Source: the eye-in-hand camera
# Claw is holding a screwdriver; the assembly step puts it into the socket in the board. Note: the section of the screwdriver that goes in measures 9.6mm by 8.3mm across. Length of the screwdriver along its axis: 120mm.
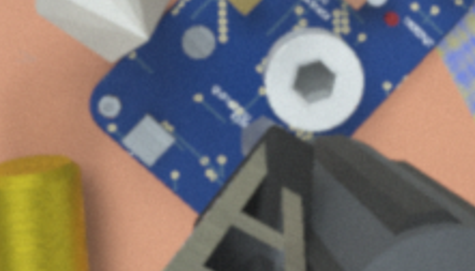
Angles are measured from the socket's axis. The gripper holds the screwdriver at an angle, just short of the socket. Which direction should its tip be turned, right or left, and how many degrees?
Right, 5.6 degrees
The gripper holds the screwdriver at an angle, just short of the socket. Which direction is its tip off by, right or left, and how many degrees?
Left, 5.6 degrees
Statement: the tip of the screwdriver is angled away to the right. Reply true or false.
false
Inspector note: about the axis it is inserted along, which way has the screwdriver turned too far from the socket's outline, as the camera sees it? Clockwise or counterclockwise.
counterclockwise
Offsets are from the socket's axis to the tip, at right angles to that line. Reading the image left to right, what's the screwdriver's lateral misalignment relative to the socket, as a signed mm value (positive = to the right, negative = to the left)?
-12 mm
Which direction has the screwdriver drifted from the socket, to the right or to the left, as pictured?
It has drifted to the left.
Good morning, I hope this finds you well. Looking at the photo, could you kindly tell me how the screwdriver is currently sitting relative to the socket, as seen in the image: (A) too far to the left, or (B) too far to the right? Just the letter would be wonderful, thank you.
A
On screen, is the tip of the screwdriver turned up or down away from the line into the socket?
down
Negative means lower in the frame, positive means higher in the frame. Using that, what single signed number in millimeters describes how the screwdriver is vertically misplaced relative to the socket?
-9 mm
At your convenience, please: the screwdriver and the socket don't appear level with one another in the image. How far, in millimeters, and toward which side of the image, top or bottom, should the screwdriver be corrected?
Toward the top, 9 mm
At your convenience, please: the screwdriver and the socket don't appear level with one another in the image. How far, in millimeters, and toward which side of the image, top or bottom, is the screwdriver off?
Toward the bottom, 9 mm
